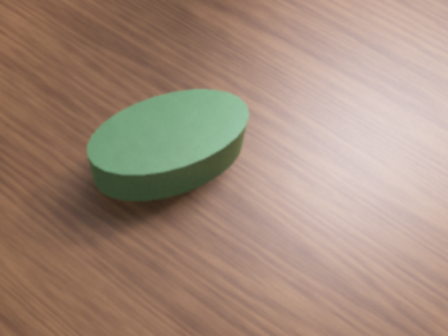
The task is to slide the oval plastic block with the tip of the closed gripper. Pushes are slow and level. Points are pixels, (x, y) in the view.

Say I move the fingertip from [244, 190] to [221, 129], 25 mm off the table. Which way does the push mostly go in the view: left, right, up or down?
up

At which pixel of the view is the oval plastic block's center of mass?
[169, 145]

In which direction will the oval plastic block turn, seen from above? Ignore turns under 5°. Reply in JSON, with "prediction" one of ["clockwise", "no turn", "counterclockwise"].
{"prediction": "counterclockwise"}
